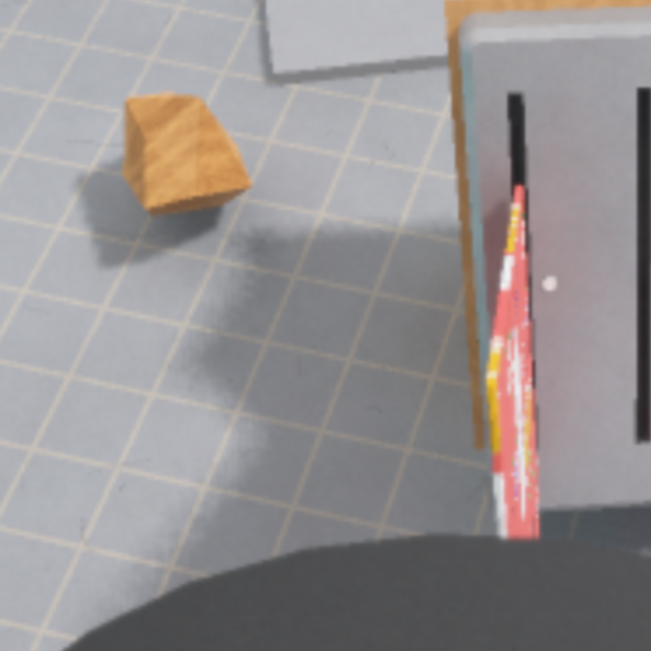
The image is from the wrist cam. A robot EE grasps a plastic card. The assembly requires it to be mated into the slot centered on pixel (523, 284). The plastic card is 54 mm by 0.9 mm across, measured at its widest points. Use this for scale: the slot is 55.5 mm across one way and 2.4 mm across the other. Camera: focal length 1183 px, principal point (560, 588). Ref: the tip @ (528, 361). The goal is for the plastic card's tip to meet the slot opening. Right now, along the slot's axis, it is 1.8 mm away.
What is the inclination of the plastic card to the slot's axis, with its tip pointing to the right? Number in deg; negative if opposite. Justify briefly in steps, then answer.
Tip at (528, 361)
50 mm back along its center line: (520, 494)
If it were straight, that would be at (552, 493)
The difference has a component of 31.6 px to the left
At about 8.16 px/mm, that's 31.6 / 8.16 = 3.9 mm
Its rear end leans asin(3.9 / 50) = 4° that way, so its tip points to the right
Answer: +4

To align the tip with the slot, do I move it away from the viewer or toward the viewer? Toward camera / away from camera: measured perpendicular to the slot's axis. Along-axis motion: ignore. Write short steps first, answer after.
Tip at (528, 361), slot at (523, 284)
Gap along the axis ≈ 1.8 mm
Pushed straight in, it lands at (528, 357)
Its miss has a component of 72.7 px away from the viewer
Scale that way ≈ 6.2 px/mm
Offset = 72.7 / 6.2 = 11.7 mm
Answer: toward

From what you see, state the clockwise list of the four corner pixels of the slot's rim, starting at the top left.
(507, 93), (523, 92), (538, 449), (523, 450)

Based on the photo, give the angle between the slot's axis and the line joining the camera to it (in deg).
15

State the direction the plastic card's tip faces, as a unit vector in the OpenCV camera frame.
[0.00, -0.49, 0.87]

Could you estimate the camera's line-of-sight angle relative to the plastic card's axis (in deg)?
19
